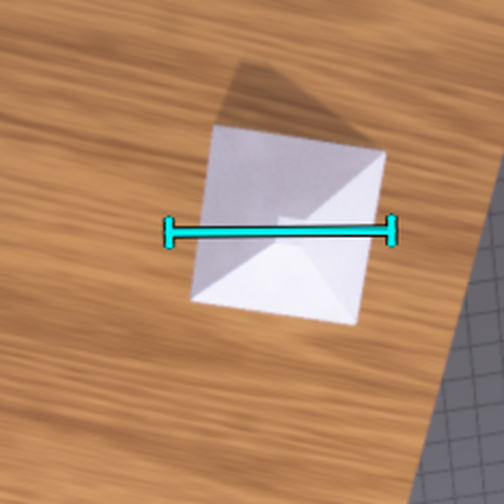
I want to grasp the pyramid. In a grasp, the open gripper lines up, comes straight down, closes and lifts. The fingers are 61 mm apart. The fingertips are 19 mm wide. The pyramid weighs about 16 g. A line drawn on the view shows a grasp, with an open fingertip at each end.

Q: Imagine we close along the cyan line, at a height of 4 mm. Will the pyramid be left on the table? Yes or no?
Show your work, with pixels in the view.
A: Open fingertips: [169, 232] and [391, 230]
Way in: clear.
The fingers overlap it by 16 mm from their tips.
They meet a corner or a slope.
That's too steep for friction to hold.
Answer: Yes
